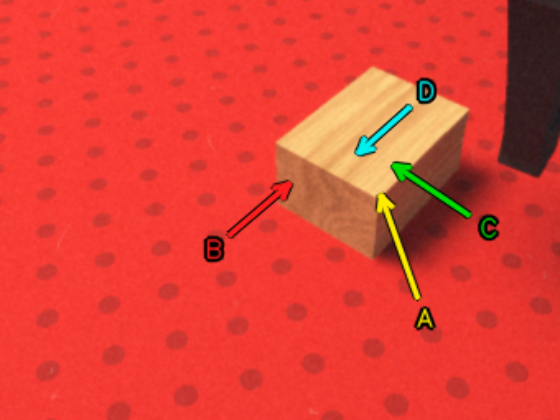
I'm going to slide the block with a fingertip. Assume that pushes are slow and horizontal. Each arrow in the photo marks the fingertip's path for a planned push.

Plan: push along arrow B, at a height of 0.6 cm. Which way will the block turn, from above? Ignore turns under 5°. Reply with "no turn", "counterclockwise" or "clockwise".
clockwise
